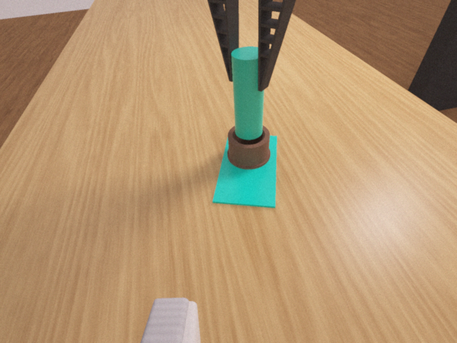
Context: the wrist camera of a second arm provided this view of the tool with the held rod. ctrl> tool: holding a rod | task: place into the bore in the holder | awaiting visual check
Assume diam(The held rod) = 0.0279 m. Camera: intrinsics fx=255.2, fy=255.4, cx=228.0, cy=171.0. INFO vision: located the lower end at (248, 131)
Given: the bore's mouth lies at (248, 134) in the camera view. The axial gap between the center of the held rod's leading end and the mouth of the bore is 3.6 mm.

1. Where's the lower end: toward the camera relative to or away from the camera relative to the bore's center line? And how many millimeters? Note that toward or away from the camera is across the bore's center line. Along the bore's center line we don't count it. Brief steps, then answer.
Lower end at (248, 131), bore at (248, 134)
Gap along the axis ≈ 3.6 mm
Pushed straight in, it lands at (248, 134)
Its miss has a component of 0.4 px away from the camera
Scale that way ≈ 0.59 px/mm
Offset = 0.4 / 0.59 = 0.7 mm
Answer: away, 0.7 mm
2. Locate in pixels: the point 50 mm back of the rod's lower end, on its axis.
(248, 85)
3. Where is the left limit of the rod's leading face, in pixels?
(235, 131)
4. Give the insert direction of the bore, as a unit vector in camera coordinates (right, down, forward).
[0.06, 0.70, 0.71]
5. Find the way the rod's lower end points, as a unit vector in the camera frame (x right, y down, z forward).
[0.06, 0.70, 0.72]
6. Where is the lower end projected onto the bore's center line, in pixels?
(248, 131)
